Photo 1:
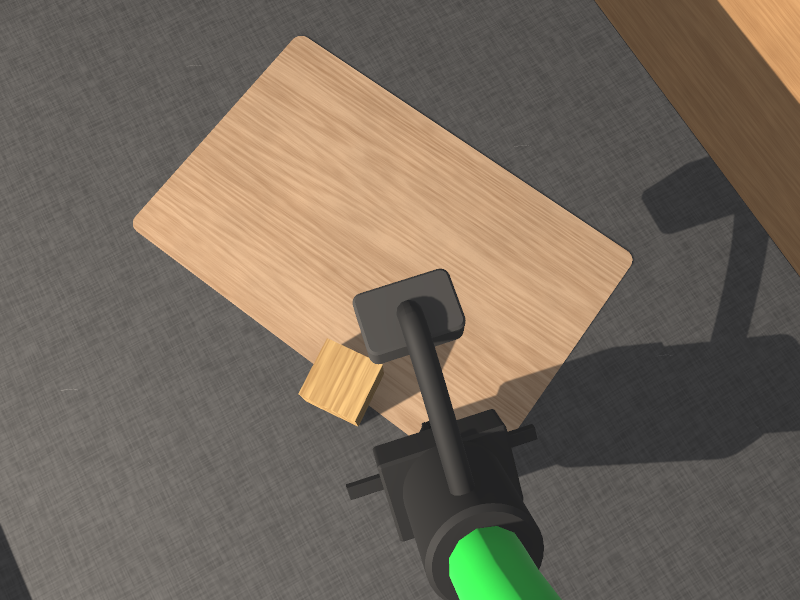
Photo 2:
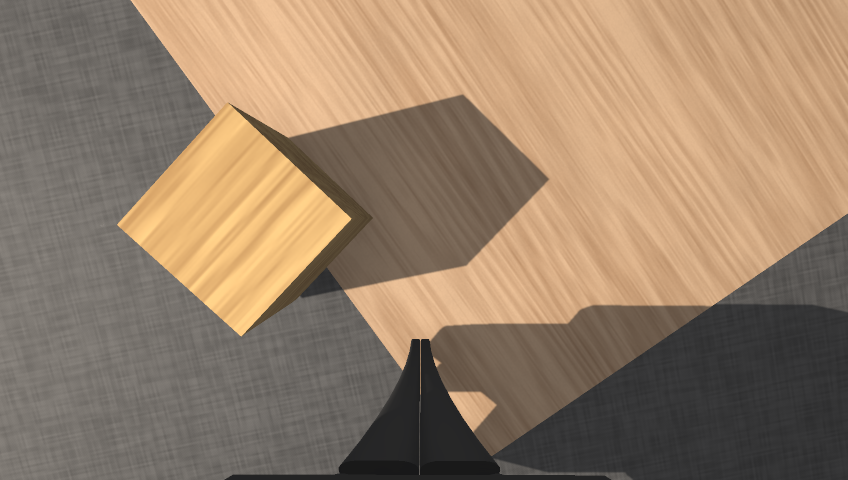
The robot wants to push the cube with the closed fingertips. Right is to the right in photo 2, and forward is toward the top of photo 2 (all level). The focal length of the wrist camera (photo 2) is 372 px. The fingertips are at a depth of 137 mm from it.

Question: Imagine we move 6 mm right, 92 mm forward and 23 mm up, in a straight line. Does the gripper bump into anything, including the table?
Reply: No
